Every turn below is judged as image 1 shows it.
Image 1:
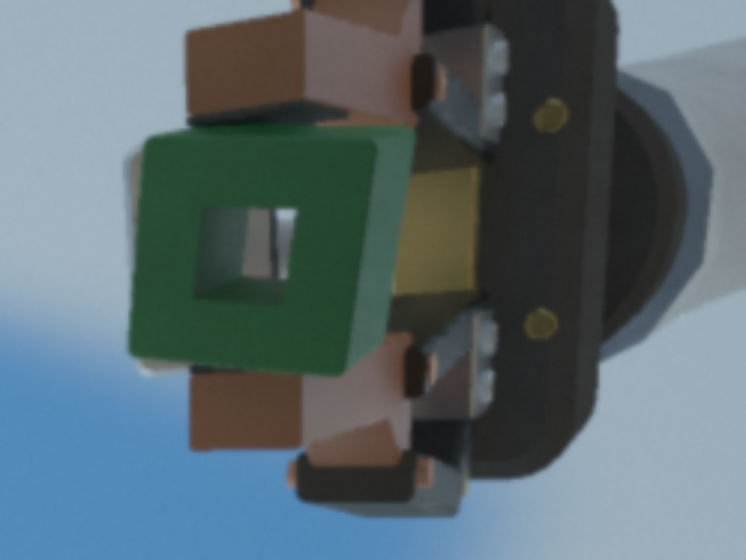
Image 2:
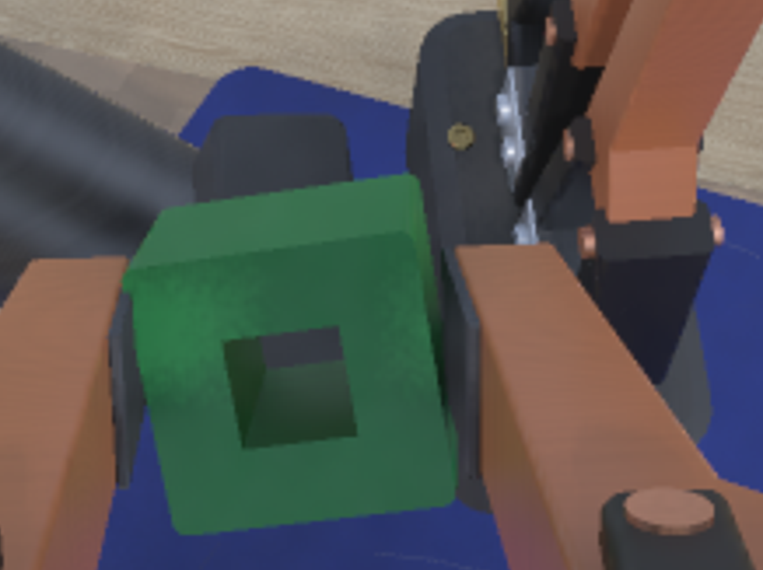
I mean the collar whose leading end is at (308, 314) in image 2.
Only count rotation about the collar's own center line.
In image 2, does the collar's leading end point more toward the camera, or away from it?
Away
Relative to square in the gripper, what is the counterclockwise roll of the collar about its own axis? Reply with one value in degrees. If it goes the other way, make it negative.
-8
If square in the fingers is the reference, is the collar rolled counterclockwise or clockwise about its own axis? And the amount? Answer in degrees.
Clockwise, 8°
